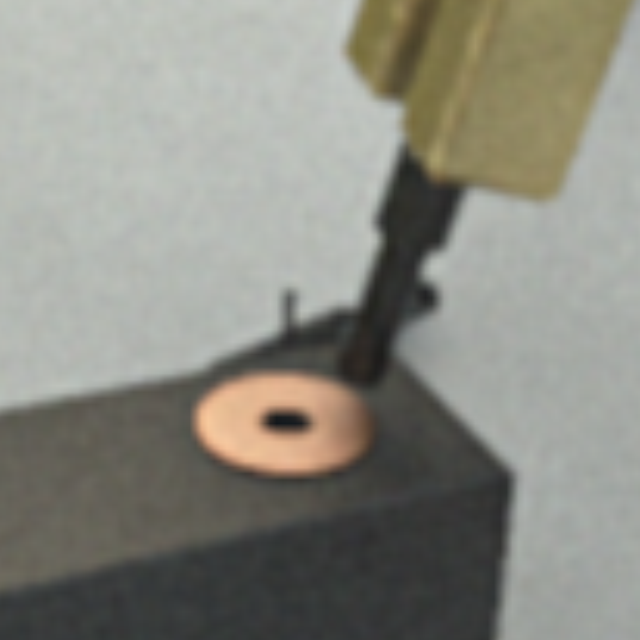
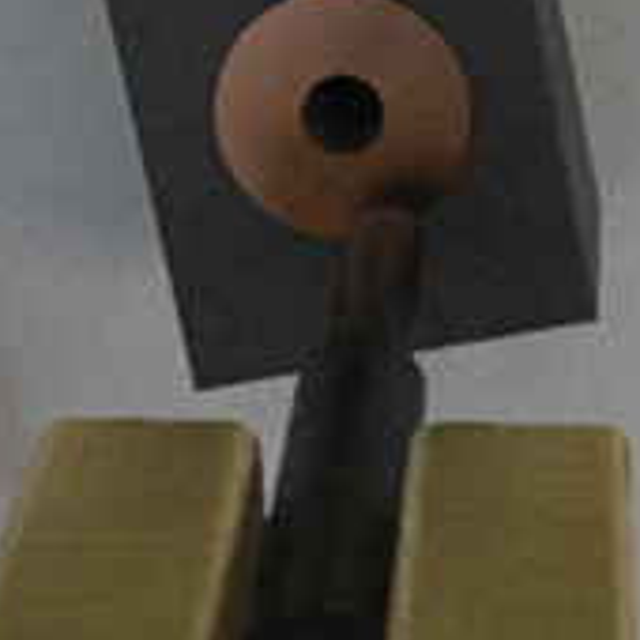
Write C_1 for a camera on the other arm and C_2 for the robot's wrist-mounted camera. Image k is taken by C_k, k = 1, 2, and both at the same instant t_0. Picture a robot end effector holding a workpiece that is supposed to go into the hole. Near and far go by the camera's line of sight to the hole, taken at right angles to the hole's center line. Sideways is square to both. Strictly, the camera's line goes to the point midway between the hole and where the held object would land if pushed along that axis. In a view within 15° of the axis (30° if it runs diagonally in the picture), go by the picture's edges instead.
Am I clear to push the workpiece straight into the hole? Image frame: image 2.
No. Tilt the workpiece's tail end 6.8° left and 14.1° closer to the camera, pivoting on its leading end. Move the workpiece 6.3 mm left and 6.4 mm closer to the camera. Then push it straight in.
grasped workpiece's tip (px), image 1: [357, 377]
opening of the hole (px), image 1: [286, 421]
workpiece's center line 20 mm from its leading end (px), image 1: [419, 206]
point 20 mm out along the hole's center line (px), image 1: [298, 246]
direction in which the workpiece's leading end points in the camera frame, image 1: [-0.34, 0.91, 0.25]
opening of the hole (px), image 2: [342, 114]
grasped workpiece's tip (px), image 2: [386, 239]
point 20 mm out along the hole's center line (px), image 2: [299, 197]
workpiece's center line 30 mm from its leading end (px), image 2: [338, 536]
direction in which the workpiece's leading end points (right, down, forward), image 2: [0.01, -0.41, 0.91]
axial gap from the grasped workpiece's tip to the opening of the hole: 2.5 mm
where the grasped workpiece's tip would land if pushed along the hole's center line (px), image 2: [390, 228]
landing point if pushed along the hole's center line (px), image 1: [355, 397]

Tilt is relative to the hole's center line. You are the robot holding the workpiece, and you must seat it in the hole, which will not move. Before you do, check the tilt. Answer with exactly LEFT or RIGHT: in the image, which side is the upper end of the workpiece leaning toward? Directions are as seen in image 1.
RIGHT
